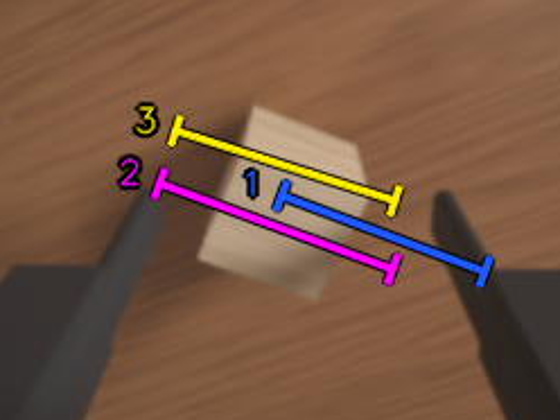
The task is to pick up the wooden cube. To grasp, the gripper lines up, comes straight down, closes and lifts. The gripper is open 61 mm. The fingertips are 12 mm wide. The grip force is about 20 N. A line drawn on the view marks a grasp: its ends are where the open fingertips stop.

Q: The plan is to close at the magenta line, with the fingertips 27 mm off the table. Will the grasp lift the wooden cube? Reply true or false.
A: true
